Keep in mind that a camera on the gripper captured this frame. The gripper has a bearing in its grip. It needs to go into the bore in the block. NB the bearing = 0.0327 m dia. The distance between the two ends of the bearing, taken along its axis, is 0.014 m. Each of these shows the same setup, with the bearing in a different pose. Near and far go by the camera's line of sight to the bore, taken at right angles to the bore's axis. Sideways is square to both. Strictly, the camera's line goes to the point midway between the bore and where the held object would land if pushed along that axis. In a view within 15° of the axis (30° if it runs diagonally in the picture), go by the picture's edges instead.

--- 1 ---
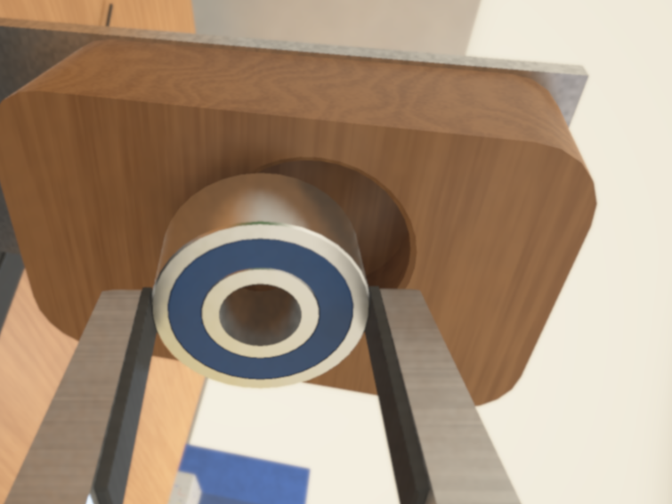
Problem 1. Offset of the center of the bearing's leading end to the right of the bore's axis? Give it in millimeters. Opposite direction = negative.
-7.6
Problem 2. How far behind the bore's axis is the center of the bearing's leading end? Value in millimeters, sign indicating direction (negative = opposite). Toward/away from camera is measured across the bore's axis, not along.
+1.8

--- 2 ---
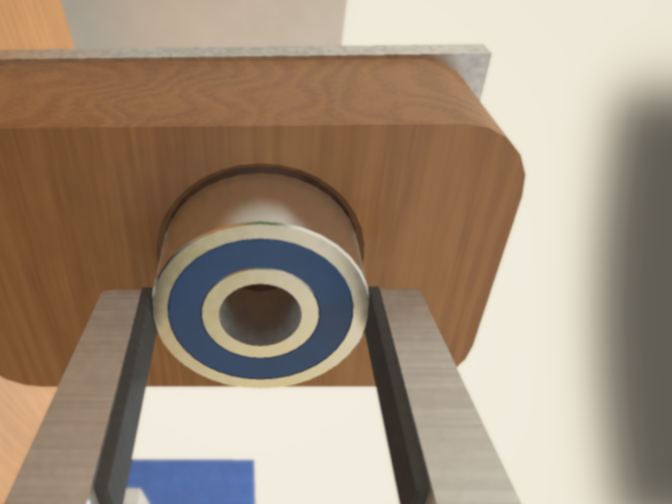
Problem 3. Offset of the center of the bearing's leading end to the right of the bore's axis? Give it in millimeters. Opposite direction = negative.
0.0
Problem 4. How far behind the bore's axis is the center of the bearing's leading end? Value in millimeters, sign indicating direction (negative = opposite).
0.0

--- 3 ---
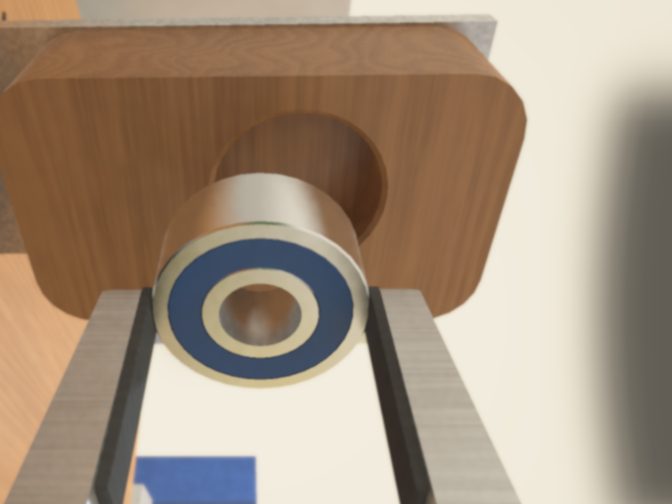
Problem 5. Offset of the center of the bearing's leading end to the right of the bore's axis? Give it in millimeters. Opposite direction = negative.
-7.3

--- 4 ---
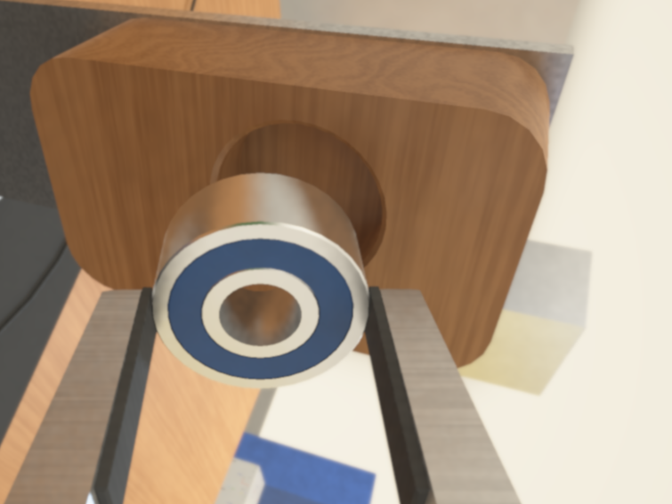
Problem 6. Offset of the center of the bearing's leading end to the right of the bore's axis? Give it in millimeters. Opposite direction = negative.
0.0
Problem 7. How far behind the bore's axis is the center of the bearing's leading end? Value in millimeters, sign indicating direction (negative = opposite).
0.0

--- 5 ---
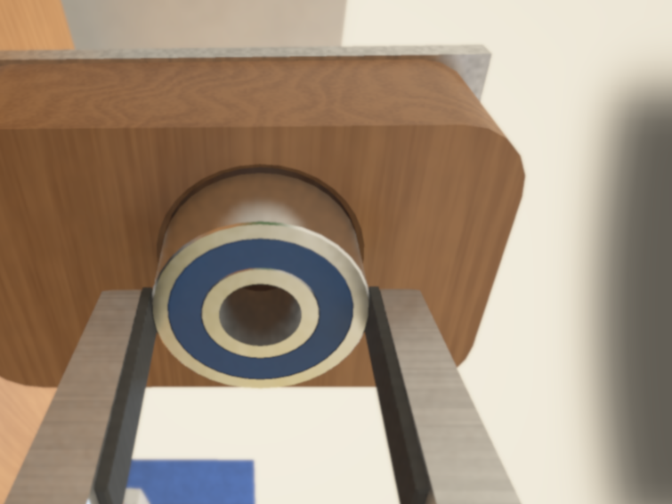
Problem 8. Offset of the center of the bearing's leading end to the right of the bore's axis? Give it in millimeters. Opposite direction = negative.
0.0
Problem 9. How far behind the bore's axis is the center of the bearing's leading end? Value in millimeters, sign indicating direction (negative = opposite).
-0.1

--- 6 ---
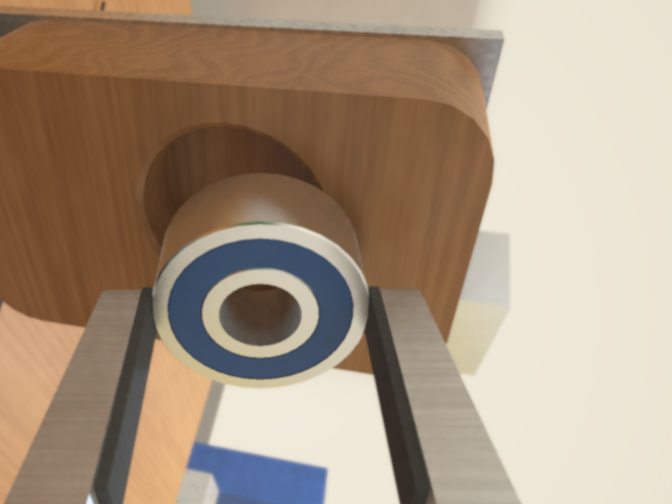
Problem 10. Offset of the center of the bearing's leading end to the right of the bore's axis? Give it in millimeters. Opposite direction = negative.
+7.5
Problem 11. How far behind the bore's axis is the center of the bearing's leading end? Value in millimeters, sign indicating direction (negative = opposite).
+0.7
